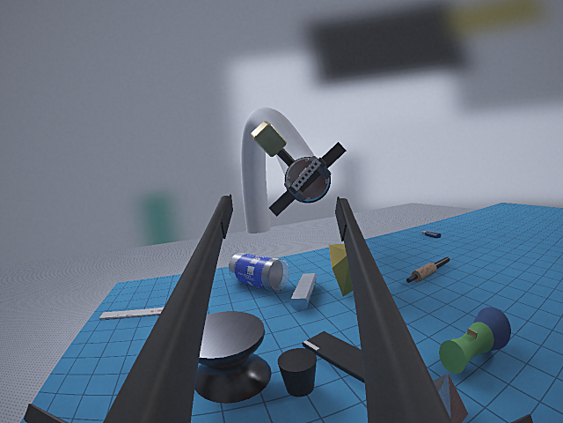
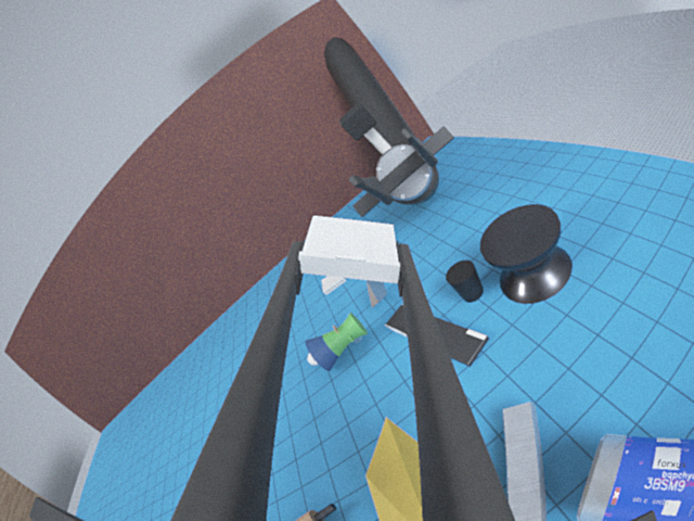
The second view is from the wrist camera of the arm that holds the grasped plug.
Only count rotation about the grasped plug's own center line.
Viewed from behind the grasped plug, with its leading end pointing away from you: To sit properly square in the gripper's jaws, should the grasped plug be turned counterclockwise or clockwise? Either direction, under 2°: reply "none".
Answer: counterclockwise

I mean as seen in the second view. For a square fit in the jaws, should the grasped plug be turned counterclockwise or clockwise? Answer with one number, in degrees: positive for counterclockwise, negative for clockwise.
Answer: 5

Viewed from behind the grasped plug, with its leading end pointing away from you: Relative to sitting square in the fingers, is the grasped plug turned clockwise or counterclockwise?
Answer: clockwise

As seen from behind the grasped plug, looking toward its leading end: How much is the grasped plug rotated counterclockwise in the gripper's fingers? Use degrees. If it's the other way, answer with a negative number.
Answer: -5
